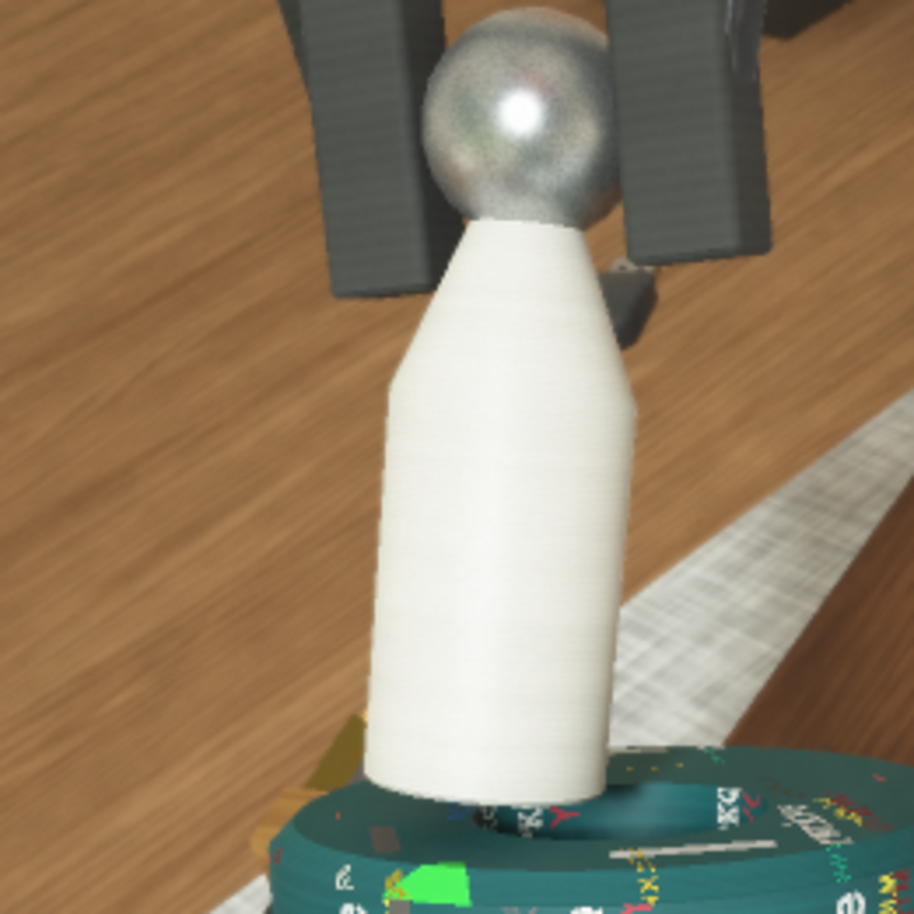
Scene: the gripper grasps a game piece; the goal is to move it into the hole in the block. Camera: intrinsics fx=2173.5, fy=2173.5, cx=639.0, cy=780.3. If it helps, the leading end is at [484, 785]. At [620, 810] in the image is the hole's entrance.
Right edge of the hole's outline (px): [767, 803]
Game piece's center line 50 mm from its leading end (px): [528, 206]
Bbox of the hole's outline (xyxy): [472, 783, 768, 840]
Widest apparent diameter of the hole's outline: 296 px
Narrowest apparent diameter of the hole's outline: 56 px
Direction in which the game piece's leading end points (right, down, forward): [-0.09, 0.98, 0.16]
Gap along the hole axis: 3.3 mm
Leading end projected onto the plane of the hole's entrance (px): [486, 821]
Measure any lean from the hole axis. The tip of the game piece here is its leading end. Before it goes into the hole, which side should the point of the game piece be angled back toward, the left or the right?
It should be angled back toward the right.
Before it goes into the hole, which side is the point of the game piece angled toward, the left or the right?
It's angled toward the left.
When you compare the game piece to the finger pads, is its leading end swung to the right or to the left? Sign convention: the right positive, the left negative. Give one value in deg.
-8
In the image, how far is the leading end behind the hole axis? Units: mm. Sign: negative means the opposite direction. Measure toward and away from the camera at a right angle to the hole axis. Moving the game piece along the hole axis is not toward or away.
-2.3
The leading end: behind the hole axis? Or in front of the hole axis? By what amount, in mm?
In front, 2.3 mm
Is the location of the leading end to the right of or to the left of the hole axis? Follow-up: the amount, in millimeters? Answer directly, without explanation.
Left, 12.1 mm
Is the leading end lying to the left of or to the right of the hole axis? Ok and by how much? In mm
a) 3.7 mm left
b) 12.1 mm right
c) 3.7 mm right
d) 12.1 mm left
d
